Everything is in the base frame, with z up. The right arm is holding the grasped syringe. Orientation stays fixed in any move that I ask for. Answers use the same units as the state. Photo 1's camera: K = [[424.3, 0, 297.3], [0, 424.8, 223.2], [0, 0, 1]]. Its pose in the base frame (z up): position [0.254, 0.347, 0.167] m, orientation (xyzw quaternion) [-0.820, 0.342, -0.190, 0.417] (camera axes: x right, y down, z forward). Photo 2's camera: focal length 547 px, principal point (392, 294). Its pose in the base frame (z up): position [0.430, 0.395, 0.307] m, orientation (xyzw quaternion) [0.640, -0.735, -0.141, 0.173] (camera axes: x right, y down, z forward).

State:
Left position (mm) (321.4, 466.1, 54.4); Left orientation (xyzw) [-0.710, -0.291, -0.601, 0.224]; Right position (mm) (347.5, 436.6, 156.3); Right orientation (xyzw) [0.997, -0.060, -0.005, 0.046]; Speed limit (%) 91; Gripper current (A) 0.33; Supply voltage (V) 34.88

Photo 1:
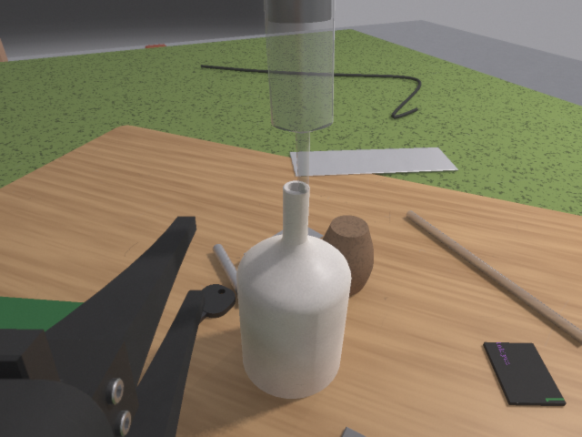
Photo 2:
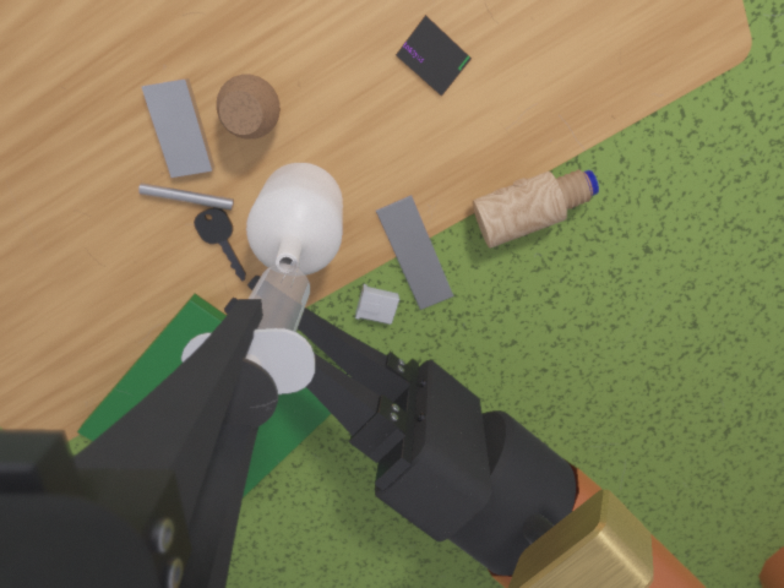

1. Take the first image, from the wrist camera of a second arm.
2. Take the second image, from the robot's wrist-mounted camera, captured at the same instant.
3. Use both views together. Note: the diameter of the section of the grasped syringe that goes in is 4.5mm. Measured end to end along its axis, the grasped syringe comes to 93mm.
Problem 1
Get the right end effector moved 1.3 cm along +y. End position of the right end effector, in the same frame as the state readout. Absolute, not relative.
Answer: (347.5, 449.6, 156.3)
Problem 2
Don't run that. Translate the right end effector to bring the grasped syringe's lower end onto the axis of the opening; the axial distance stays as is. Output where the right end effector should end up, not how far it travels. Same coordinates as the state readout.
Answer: (347.9, 440.5, 156.3)
